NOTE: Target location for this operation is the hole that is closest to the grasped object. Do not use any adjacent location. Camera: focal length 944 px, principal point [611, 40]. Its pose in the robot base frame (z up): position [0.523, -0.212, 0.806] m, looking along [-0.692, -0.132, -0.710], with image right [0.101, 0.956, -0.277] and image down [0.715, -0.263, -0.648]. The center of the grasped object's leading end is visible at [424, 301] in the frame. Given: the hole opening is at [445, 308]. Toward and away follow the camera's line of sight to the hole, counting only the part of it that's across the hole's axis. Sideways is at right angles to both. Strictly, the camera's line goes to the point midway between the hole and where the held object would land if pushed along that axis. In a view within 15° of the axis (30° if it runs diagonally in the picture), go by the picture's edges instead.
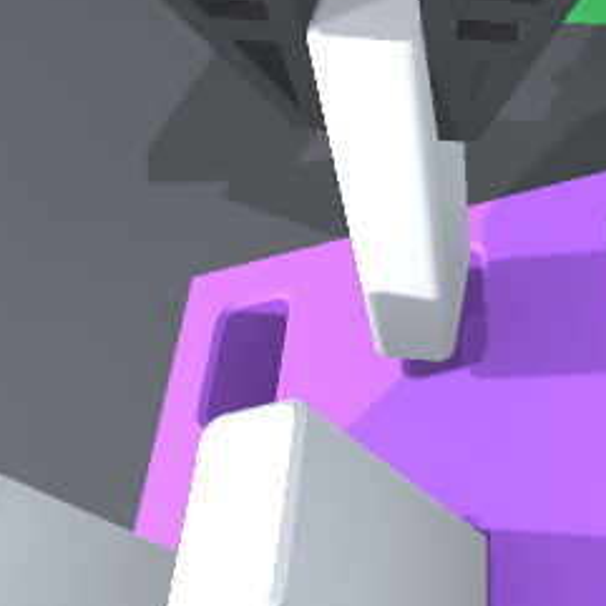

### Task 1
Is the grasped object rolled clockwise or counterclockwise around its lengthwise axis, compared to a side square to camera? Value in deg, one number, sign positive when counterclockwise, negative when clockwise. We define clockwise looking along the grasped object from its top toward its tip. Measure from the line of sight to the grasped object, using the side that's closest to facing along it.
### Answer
-17
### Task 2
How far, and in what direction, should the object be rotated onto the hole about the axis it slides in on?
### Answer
9 degrees counterclockwise
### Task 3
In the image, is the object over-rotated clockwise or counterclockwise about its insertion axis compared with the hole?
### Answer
clockwise
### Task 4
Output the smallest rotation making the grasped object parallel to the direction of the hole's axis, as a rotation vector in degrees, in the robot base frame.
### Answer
[21, -1, 0]
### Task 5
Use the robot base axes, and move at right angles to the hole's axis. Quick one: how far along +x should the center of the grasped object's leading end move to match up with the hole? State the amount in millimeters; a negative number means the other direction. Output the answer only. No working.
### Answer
-1.3
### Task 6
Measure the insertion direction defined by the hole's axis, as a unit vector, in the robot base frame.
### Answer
[0.00, 0.00, -1.00]
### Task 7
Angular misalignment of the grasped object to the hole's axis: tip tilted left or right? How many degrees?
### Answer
Left, 16°
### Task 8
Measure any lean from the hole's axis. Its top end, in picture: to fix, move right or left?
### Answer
left
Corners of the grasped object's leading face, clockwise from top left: [404, 249], [465, 254], [447, 358], [380, 353]
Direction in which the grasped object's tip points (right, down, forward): [-0.08, 0.69, 0.72]
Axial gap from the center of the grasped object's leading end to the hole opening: 5.1 mm
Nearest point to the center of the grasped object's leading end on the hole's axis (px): [430, 291]
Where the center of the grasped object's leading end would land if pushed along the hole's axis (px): [439, 317]
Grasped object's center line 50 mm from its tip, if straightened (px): [219, 79]
